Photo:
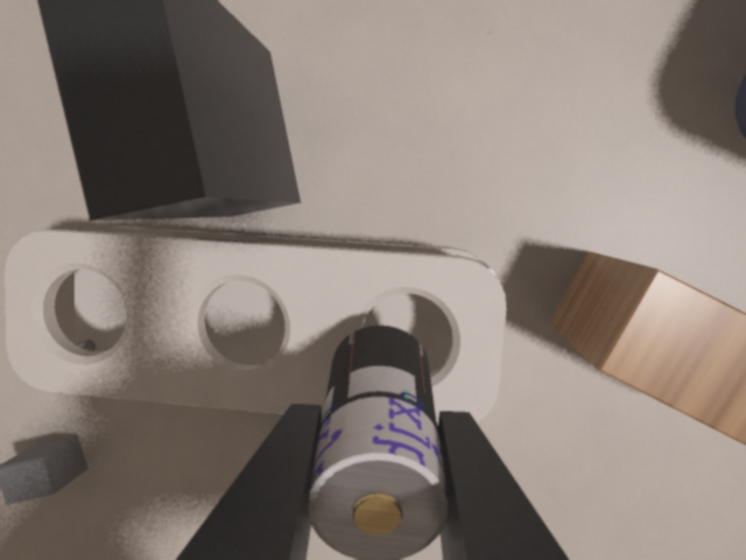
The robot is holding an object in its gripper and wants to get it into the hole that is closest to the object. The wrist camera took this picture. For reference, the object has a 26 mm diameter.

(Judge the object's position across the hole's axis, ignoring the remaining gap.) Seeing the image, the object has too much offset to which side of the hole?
The left

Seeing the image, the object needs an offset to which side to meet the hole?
The right

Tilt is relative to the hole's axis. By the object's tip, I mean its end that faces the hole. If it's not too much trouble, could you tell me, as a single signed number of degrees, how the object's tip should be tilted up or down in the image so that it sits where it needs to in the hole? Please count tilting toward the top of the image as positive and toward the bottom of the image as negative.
-15°

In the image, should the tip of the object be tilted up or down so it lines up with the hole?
down

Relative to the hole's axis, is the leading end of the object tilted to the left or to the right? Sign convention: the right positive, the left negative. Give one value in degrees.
-5

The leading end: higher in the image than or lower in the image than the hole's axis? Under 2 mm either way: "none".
lower

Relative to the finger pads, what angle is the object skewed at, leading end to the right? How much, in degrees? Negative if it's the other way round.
0

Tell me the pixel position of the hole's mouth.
(405, 340)

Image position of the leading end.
(380, 367)

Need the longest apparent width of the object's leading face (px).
97 px

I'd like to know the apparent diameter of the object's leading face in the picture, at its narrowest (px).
84 px

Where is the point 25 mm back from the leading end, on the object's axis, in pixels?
(379, 426)

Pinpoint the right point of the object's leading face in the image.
(428, 366)

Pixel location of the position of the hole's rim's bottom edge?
(405, 386)

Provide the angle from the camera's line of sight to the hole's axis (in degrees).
14°

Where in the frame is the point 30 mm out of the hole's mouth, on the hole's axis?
(399, 371)

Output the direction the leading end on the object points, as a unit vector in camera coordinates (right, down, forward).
[0.01, -0.37, 0.93]

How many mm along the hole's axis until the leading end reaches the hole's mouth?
Unclear from nearly end-on: roughly 3 to 19 mm. A side view would help.

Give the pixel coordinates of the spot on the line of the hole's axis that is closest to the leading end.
(404, 348)

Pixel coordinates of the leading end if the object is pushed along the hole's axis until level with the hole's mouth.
(383, 359)

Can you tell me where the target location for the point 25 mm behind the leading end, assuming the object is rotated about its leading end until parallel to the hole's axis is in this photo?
(369, 399)

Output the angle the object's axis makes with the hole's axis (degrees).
16°
